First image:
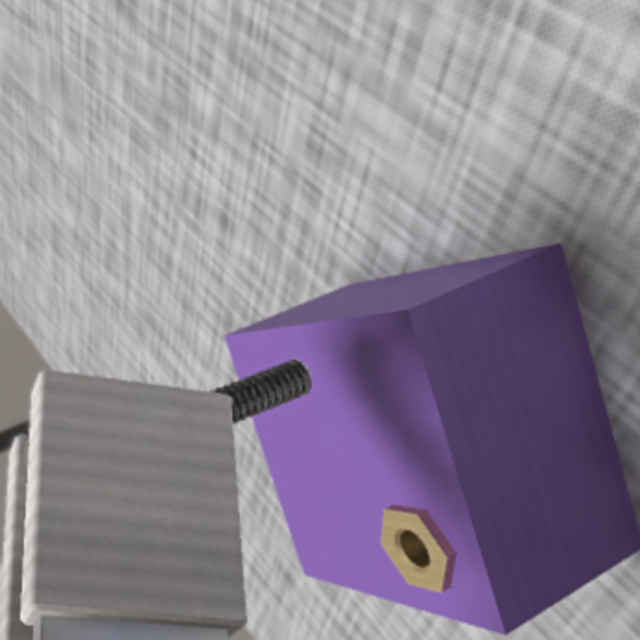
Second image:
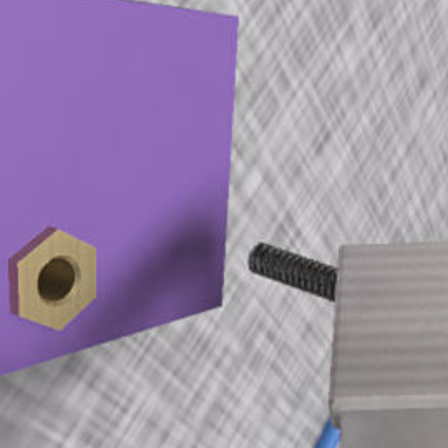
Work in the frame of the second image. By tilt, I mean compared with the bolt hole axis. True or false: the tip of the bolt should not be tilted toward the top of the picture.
True
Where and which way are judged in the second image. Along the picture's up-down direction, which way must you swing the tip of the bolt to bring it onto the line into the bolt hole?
Downward
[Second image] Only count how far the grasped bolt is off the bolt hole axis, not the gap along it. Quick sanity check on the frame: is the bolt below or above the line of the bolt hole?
Above
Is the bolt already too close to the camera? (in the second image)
No
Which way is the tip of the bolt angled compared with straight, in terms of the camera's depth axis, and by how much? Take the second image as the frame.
Toward the camera, 4°
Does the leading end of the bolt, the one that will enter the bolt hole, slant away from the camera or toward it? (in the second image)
toward
